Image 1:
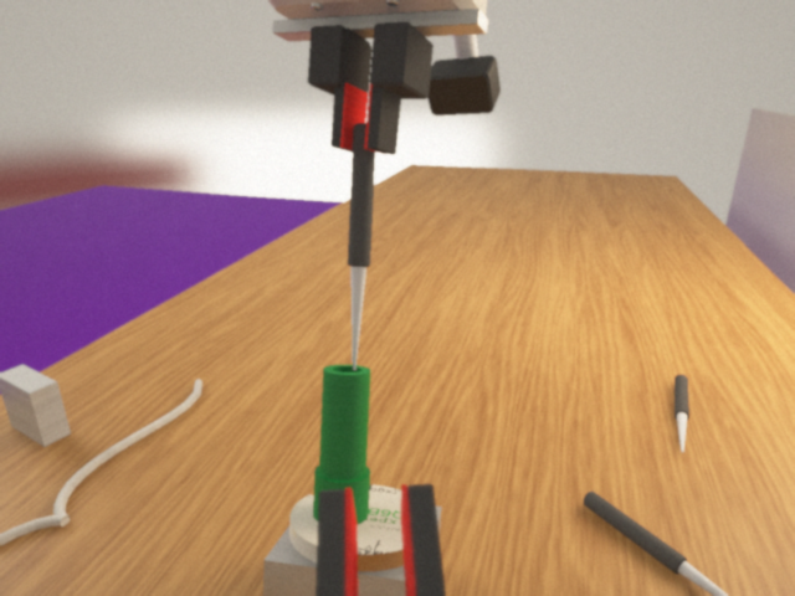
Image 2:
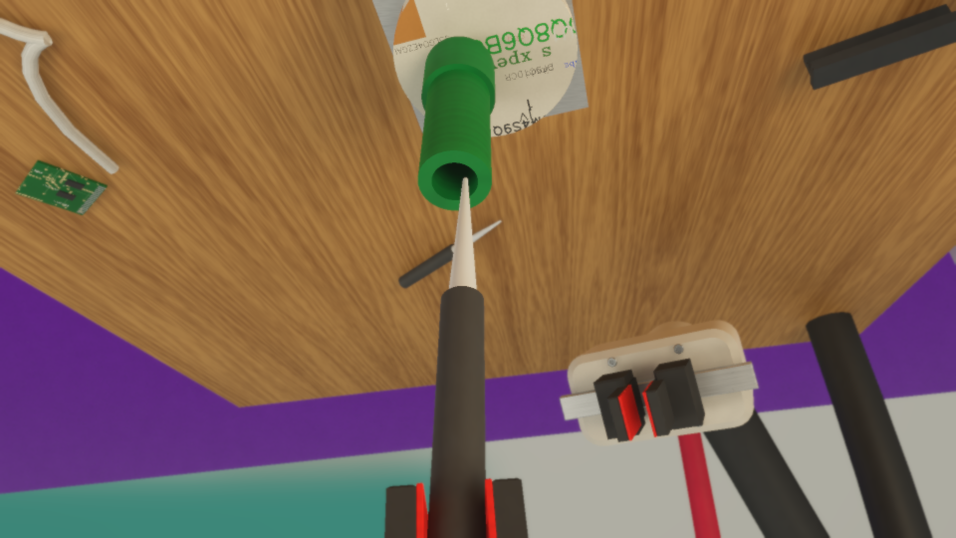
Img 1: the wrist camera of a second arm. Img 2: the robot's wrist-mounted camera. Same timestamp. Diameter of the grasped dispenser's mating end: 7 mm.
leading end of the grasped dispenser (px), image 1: [354, 369]
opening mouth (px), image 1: [347, 369]
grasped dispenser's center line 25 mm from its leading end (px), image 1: [356, 315]
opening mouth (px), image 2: [454, 181]
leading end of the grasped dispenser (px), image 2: [465, 179]
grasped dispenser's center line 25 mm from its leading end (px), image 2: [463, 236]
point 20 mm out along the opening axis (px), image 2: [452, 226]
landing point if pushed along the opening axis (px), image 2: [465, 179]
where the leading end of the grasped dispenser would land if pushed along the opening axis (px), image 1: [354, 369]
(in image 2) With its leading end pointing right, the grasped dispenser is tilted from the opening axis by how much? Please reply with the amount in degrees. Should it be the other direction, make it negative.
0
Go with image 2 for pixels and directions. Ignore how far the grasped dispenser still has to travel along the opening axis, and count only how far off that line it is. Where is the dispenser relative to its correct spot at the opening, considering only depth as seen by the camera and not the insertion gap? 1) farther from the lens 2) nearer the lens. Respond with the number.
2
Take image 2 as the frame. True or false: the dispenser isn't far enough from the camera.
True
